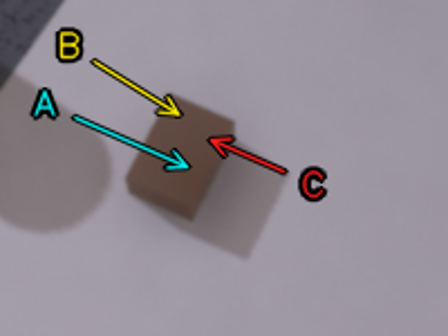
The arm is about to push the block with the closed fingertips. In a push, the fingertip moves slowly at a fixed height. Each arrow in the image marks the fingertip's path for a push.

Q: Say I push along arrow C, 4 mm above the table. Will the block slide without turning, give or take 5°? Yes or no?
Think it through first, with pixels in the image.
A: The push goes from (284, 171) to (211, 140).
In the image, it goes mostly left.
The center of mass is at (181, 157). Projected to the push's height, it's at (181, 162).
The push's line passes above the center of mass.
Pushing left, above the center of mass, turns it counterclockwise.
Answer: No
